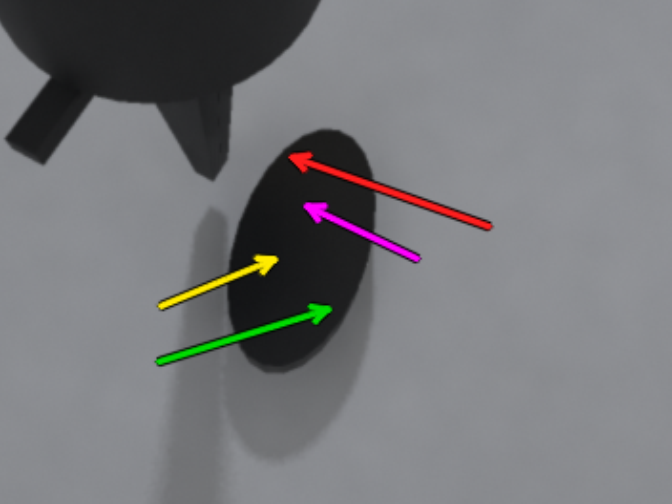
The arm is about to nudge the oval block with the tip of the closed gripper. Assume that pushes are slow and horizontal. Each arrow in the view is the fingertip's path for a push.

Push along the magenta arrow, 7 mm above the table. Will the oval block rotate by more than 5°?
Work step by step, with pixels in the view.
The push goes from (417, 258) to (307, 206).
In the view, it goes mostly left.
The center of mass is at (302, 248).
The push's line passes above the center of mass.
Pushing left, above the center of mass, turns it counterclockwise.
Answer: Yes.
